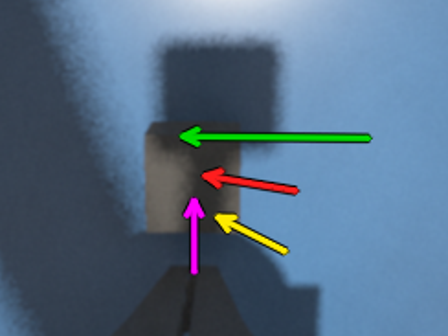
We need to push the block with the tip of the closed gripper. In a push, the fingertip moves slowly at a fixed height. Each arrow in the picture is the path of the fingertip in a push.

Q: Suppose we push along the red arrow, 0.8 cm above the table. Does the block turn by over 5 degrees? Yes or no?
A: No

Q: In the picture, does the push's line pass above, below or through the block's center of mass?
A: Through it

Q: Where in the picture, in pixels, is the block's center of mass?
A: (194, 175)

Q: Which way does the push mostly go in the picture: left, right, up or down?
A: left

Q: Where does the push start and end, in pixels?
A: From (295, 190) to (205, 175)
